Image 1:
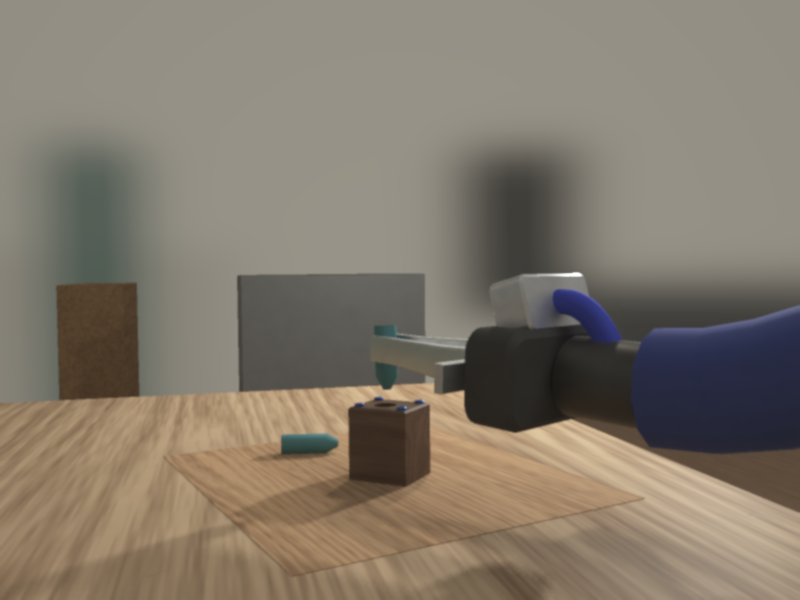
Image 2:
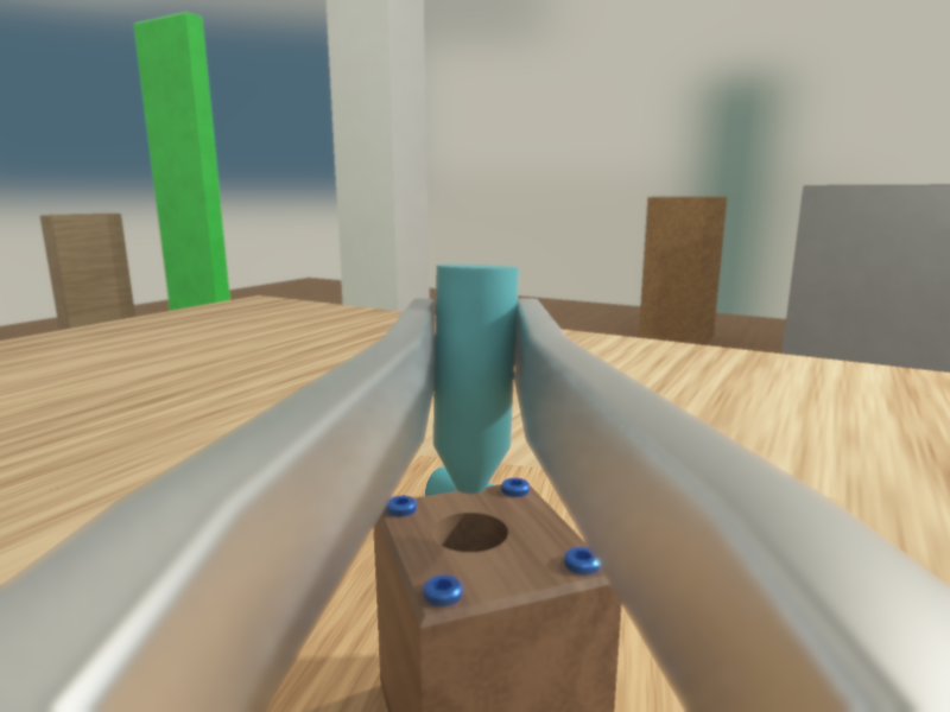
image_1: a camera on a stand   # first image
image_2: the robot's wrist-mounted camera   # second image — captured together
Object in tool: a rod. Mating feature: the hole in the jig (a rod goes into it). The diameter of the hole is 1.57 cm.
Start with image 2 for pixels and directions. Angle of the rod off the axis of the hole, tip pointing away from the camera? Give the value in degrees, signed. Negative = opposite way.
-4
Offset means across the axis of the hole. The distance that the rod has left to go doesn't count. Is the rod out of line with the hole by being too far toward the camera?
Yes
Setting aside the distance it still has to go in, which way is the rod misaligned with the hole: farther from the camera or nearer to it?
Nearer
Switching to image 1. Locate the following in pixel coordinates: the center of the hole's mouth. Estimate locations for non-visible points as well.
[385, 405]
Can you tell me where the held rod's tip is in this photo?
[387, 389]
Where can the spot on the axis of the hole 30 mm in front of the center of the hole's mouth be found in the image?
[384, 361]
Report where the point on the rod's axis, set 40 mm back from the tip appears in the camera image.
[385, 330]
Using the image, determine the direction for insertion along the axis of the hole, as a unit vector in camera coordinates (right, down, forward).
[0.01, 1.00, 0.04]
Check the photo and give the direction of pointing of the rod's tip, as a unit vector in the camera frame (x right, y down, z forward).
[0.03, 1.00, -0.04]
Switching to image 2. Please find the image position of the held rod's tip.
[470, 488]
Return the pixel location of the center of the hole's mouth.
[470, 531]
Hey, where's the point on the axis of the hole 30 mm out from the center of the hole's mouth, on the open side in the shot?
[470, 392]
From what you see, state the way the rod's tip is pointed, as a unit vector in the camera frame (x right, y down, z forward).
[-0.03, 0.98, 0.18]
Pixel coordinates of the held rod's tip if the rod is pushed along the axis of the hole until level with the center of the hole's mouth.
[470, 537]
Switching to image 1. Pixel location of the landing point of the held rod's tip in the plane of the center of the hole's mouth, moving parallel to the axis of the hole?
[387, 405]
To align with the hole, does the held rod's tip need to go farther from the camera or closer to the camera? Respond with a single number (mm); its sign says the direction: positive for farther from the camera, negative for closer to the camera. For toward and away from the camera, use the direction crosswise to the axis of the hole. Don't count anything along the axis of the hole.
1.6
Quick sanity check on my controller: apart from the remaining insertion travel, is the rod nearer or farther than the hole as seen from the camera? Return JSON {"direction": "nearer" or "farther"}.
{"direction": "nearer"}
